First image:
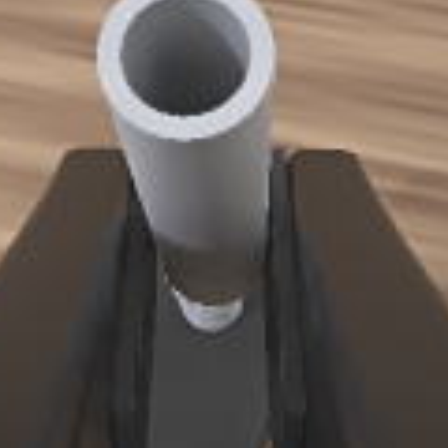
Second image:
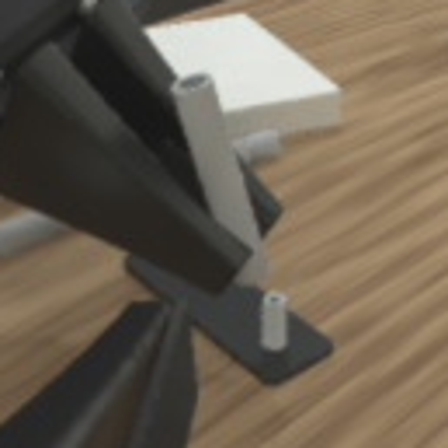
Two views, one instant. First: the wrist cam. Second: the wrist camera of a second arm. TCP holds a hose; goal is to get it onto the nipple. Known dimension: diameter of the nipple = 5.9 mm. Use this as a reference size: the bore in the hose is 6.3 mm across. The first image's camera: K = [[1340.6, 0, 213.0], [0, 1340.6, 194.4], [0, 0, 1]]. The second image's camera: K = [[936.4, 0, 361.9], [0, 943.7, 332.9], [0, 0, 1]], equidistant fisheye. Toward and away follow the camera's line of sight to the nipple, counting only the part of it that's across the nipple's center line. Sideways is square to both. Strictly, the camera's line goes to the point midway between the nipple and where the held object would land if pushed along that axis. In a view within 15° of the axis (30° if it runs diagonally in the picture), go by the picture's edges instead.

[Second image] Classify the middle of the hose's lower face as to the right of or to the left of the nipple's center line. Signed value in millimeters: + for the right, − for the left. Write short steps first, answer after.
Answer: Lower end at [251, 274], nipple at [274, 298]
Gap along the axis ≈ 7.5 mm
Pushed straight on, it lands at [252, 301]
Its miss has a component of 22.6 px to the left
Scale that way ≈ 4.3 px/mm
Offset = 22.6 / 4.3 = 5.3 mm
So: -5.3

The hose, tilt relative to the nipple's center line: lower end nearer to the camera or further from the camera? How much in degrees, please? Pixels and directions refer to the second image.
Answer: further, 1°

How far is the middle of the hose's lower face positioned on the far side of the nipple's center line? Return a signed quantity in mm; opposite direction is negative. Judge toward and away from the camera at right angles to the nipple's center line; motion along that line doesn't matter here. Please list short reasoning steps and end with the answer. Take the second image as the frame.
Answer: The second image: lower end at [251, 274], nipple at [274, 298]
The first image: lower end at [214, 256], nipple at [190, 249]
Let g be the gap along the axis, d the offset away from the second image's camera, and s the offset to the right in the second image
s ≈ -5.3 mm
In the second image it looks 5.4 mm out along the axis: 0.8 g + 0.6 d + 0.01 s = 5.4
In the first image it looks 1.6 mm across the axis (right is positive): -0.99 d - 0.11 s = 1.6
Solving: g = 7.6 mm, d = -1.0 mm
So: -1.0

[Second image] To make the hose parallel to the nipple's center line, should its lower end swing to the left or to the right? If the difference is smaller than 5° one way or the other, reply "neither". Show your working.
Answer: Lower end at [251, 274]
30 mm back along its center line: [216, 161]
If it were straight, that would be at [250, 157]
The difference has a component of 34.7 px to the left
At about 4.76 px/mm, that's 34.7 / 4.76 = 7.3 mm
Its upper end leans asin(7.3 / 30) = 14° that way, so its lower end points to the right
So: left

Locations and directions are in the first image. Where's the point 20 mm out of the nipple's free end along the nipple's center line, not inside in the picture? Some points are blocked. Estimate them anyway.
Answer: [146, 144]

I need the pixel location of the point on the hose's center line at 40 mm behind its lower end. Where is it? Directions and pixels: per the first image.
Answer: [193, 109]

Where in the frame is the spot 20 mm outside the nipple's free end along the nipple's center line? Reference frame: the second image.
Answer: [275, 225]

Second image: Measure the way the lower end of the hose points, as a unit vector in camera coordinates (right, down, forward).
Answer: [0.18, 0.75, 0.64]

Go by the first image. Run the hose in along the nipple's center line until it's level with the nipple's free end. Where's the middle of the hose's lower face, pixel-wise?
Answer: [227, 290]

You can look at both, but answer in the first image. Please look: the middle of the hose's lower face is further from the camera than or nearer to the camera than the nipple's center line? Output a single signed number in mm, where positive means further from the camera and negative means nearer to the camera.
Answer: -5.1

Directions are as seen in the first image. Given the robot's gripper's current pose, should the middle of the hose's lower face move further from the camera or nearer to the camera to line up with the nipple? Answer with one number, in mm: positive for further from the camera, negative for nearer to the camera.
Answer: 5.1

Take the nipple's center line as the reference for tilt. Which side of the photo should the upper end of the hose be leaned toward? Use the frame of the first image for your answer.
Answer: The left.
